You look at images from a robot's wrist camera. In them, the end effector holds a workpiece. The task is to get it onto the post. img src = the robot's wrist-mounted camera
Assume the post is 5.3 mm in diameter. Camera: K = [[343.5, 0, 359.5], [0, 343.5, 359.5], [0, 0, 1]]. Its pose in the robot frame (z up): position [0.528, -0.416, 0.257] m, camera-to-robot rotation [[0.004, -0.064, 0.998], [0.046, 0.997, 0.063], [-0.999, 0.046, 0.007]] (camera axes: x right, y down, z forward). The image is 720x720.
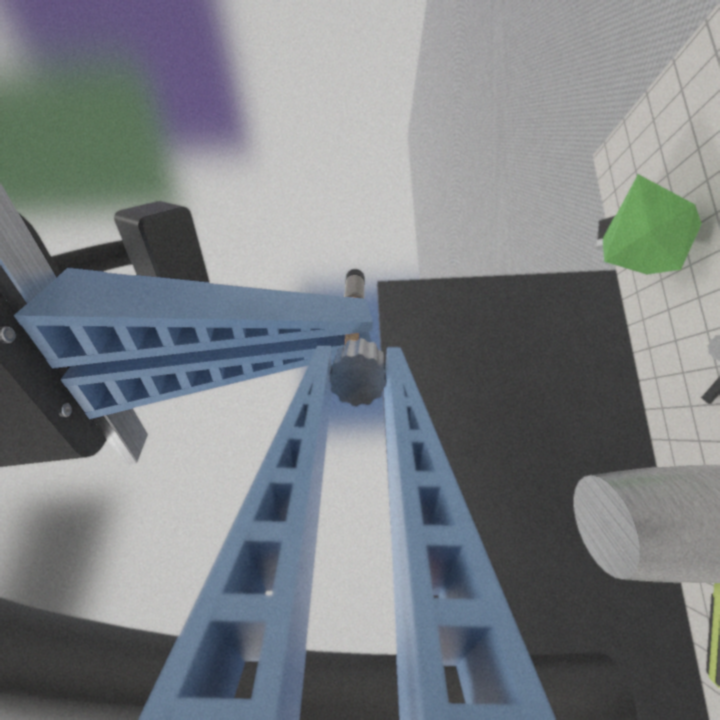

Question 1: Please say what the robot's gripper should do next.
Swing the workpiece's rear end 3° right and 17° to the far side, pivoting on its leading end. Move the workpiece 3 mm left. Then guide it straight on.
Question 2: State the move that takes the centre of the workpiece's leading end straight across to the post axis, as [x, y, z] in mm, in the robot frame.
[0.2, 0.0, 3.2]
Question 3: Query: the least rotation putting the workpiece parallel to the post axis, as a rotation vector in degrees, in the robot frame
[-1, -1, -18]
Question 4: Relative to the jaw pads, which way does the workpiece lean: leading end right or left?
right
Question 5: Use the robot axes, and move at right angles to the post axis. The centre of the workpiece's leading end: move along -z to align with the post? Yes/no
no
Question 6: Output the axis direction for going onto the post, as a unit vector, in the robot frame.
[0.81, -0.59, -0.04]
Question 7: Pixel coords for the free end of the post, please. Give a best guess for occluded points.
[351, 344]
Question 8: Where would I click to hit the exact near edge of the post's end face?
[351, 339]
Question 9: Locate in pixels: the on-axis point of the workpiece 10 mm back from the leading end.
[358, 375]
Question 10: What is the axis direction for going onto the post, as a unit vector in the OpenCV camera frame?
[0.01, -0.64, 0.77]
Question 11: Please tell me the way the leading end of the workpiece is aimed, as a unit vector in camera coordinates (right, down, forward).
[0.05, -0.38, 0.93]
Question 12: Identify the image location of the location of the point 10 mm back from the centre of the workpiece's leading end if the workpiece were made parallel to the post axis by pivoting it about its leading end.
[359, 382]
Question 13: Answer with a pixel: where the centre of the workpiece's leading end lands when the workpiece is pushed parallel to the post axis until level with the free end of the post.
[360, 344]
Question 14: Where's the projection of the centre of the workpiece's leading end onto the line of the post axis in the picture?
[350, 363]
